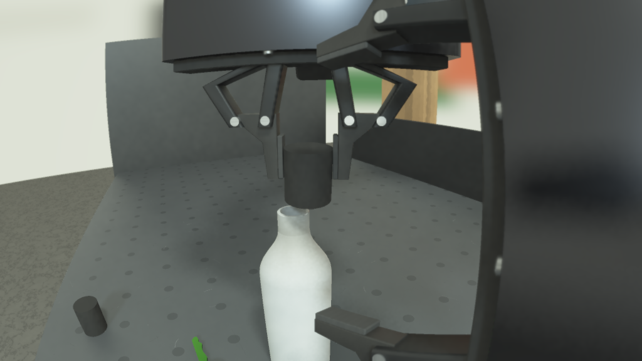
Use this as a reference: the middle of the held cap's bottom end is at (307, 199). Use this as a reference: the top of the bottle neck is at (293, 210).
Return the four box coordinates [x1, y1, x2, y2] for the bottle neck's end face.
[277, 205, 309, 216]
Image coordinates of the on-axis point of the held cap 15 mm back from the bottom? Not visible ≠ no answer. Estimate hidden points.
(308, 172)
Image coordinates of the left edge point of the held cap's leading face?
(284, 199)
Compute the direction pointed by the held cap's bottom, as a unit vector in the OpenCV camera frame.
[-0.03, 0.94, 0.34]
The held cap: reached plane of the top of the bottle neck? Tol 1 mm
No
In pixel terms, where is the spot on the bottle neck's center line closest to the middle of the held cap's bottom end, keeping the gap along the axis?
(292, 195)
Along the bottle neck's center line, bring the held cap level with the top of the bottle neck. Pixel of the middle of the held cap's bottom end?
(308, 215)
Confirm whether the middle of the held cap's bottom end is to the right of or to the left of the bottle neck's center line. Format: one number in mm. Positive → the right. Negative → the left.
8.0
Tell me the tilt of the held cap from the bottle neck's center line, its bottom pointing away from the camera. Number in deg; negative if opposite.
4
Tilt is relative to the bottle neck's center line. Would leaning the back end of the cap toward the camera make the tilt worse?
Yes
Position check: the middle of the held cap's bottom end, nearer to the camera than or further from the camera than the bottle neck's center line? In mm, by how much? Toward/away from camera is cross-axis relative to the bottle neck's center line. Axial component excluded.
7.0 mm nearer
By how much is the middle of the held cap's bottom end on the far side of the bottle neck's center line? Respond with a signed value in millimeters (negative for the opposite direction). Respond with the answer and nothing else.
-7.0
